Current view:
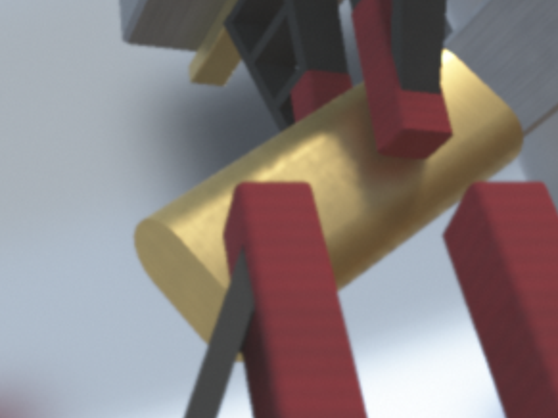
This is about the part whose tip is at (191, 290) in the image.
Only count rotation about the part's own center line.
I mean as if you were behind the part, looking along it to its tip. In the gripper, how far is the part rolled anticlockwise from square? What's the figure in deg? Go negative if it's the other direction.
-4
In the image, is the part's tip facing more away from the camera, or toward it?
Toward
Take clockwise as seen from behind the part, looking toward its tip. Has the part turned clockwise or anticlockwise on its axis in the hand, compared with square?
Clockwise
